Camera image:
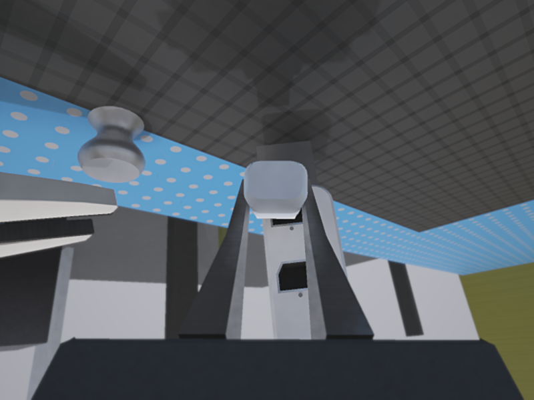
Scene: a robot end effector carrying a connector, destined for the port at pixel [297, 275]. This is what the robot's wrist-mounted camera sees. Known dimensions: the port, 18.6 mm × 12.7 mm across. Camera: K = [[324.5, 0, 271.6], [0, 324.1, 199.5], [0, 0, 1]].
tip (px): [275, 206]
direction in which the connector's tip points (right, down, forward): [0.01, 0.16, 0.99]
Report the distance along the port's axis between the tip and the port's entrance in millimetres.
Unclear when looking along the axis: probably 8 to 25 mm. A look from the side would help.
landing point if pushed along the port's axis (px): [276, 213]
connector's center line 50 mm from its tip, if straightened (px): [272, 152]
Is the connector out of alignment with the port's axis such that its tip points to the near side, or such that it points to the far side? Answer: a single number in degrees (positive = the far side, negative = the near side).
14
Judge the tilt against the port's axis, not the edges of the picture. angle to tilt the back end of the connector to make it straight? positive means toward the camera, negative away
-14°
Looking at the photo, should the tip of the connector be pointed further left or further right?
It should be pointed further right.
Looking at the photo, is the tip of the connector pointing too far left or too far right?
It's pointing too far left.
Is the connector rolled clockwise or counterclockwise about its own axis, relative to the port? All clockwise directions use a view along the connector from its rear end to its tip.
clockwise
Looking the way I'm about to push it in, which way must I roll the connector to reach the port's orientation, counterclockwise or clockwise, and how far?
Counterclockwise, 7°.
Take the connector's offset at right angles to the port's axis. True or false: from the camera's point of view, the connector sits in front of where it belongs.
False
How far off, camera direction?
31.4 mm too far from the camera.
